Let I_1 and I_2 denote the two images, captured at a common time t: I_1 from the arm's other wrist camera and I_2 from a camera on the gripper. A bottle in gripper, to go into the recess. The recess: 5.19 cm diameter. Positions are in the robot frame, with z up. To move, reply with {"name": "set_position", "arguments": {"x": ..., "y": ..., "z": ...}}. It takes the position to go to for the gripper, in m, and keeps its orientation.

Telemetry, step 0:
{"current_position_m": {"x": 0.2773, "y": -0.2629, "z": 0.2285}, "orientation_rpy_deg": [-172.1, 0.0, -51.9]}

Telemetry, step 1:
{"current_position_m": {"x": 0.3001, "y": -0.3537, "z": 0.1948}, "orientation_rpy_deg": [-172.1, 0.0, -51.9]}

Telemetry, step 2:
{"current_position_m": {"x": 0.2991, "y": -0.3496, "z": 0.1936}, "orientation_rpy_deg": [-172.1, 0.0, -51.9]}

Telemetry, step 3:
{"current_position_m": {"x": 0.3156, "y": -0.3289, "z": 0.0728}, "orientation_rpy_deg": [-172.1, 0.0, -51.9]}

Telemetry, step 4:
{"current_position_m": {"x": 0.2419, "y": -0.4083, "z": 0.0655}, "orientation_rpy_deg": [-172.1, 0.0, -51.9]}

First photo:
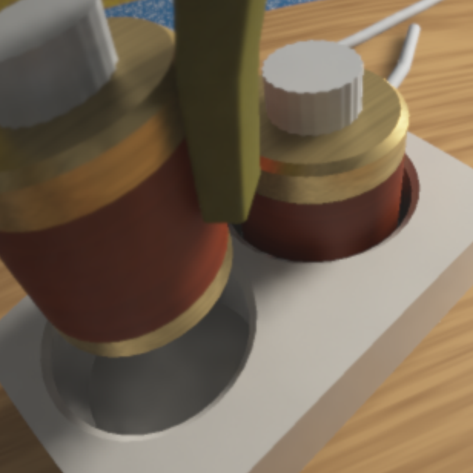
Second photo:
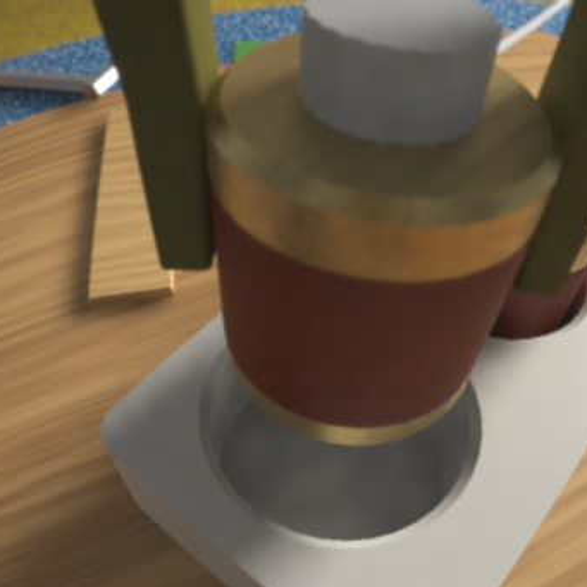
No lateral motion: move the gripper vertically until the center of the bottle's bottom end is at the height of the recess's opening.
{"name": "set_position", "arguments": {"x": 0.2419, "y": -0.4083, "z": 0.0545}}
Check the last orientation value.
[-172.1, 0.0, -51.9]
